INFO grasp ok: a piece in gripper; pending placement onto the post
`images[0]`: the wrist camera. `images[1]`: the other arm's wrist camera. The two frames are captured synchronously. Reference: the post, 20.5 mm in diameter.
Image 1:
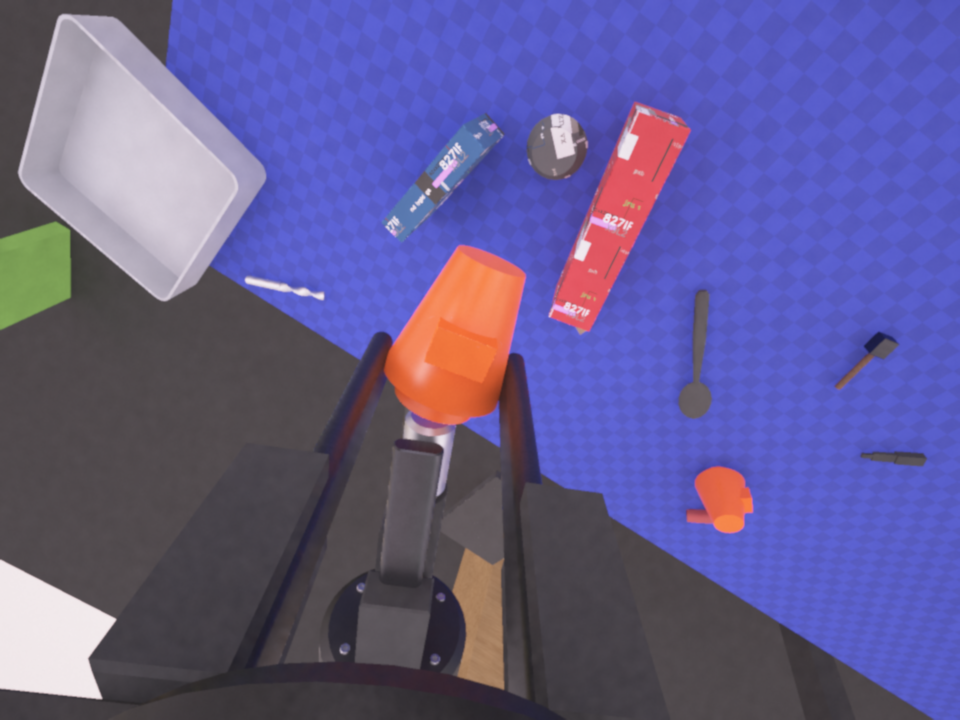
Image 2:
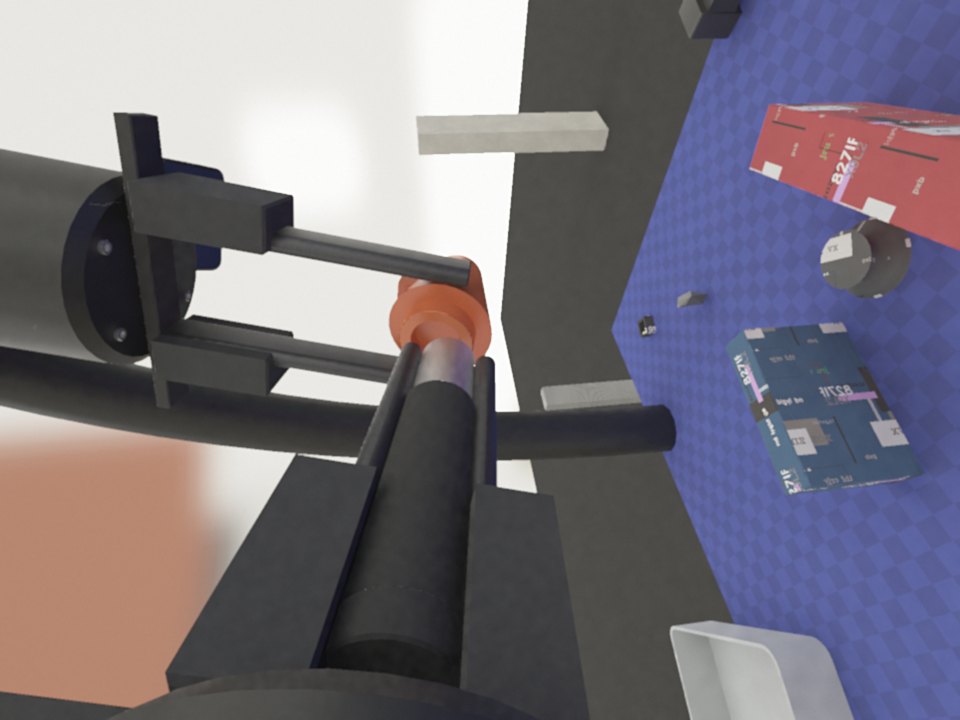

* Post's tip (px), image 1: (431, 416)
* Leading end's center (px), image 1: (433, 399)
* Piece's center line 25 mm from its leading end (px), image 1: (457, 342)
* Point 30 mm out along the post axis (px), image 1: (441, 350)
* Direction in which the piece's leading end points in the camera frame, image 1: [-0.38, 0.85, 0.37]
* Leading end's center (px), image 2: (436, 342)
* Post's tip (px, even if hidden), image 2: (448, 358)
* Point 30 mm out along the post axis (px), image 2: (454, 328)
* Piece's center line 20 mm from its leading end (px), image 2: (445, 316)
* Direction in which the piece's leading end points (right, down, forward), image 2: [-0.13, 0.62, -0.77]
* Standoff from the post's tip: 12 mm
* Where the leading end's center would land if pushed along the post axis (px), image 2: (432, 356)
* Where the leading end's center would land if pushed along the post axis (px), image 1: (429, 425)

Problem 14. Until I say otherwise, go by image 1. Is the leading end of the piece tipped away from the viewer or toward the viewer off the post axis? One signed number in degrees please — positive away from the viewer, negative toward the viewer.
-4

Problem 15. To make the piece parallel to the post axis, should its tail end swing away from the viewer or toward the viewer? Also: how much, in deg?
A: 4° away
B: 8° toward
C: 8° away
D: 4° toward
D

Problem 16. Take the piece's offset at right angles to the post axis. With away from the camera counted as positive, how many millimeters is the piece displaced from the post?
-6 mm

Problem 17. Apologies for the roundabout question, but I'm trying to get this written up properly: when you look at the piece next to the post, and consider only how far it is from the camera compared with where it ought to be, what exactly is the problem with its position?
It's too close to the camera

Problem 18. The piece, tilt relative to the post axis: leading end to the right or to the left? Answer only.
Left

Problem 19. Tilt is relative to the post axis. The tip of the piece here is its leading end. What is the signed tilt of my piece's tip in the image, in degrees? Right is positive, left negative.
-13°

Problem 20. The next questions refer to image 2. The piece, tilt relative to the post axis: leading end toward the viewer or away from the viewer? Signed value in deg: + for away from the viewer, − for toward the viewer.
+13

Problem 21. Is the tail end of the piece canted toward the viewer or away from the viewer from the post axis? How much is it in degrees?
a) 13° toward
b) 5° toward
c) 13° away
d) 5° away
a
